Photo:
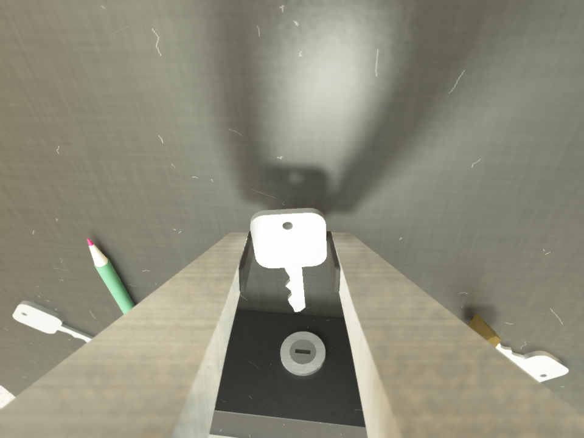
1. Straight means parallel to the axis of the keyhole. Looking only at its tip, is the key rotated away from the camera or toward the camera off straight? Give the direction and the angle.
Toward the camera, 3°
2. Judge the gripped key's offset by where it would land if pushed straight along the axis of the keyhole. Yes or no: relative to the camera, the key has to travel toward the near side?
Yes
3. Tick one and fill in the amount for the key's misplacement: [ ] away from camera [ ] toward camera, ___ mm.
Away from camera, 2 mm
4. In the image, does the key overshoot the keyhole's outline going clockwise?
No.
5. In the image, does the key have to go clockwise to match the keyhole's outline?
Yes.
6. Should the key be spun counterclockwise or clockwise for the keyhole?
Clockwise
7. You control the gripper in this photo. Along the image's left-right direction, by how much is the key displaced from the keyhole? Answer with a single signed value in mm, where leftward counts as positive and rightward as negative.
+1 mm
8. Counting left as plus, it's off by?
1 mm
